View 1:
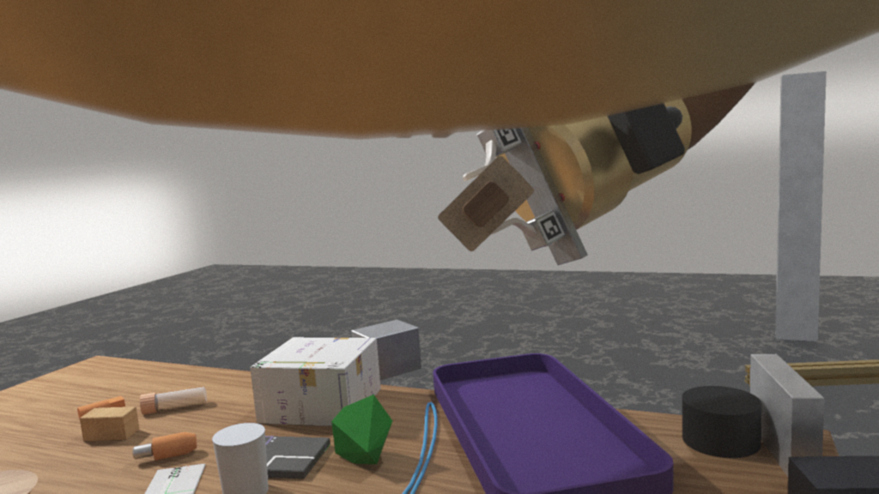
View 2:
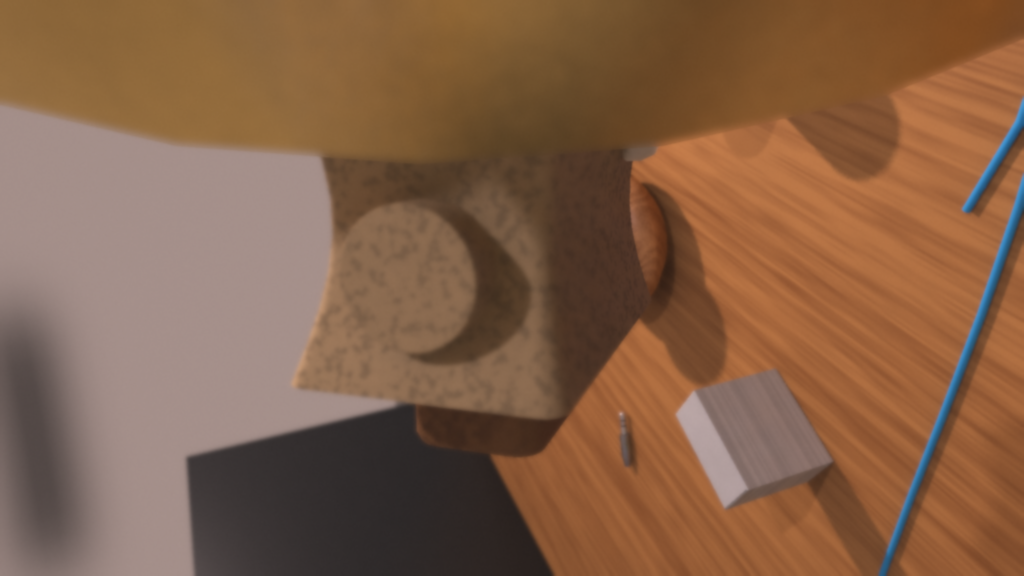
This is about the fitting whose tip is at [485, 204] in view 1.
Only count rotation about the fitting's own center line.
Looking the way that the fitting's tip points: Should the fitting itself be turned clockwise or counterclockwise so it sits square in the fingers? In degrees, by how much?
counterclockwise, 19°
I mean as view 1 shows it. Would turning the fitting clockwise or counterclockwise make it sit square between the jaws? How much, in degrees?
clockwise, 19°
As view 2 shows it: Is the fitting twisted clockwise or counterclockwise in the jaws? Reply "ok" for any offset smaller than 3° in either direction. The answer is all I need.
clockwise
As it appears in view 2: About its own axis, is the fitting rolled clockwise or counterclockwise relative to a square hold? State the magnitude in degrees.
clockwise, 19°
